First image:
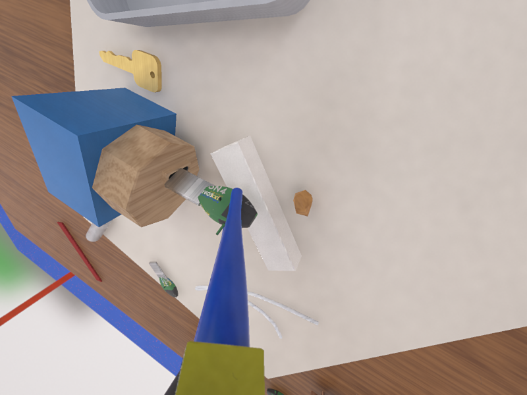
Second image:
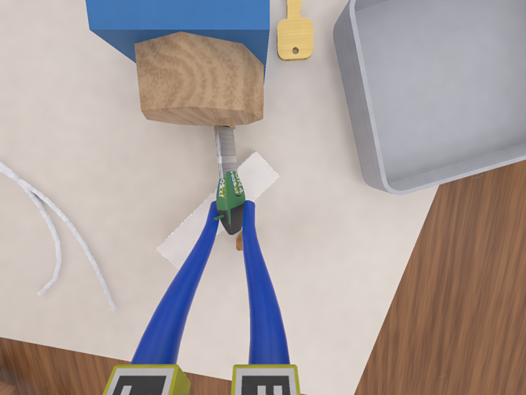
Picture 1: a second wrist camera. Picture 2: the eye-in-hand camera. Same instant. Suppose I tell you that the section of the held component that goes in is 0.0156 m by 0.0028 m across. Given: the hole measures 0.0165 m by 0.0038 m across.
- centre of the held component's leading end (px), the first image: (173,177)
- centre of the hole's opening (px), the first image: (179,173)
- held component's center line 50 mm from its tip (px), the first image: (242,214)
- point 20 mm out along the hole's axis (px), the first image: (205,188)
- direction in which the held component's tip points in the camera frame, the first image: [-0.86, -0.43, 0.28]
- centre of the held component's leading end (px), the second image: (224,127)
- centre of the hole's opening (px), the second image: (226,127)
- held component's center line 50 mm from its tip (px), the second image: (233,220)
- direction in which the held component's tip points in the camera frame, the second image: [-0.08, -0.98, -0.16]
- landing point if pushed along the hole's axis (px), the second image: (224,126)
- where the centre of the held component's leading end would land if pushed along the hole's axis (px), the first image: (172,176)
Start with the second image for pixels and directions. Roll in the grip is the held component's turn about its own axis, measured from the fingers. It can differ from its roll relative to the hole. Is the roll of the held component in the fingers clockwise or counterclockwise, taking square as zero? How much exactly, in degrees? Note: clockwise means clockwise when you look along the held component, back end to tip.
counterclockwise, 26°
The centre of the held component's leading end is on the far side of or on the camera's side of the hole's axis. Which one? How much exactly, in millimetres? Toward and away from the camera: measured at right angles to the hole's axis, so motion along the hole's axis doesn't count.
camera's side, 5.2 mm
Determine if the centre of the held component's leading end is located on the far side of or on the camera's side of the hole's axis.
camera's side
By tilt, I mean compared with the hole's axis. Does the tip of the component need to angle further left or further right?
Further right
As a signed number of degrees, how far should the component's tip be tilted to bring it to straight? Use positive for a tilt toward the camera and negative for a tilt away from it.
+3°
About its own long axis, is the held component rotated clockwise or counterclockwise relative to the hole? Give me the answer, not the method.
counterclockwise
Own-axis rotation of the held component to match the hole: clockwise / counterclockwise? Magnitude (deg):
clockwise, 26°
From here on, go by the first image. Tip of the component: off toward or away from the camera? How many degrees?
Away, 5°
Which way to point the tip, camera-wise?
Toward the camera.
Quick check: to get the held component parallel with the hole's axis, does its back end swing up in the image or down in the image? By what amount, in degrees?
down, 2°
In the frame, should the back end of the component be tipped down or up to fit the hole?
down
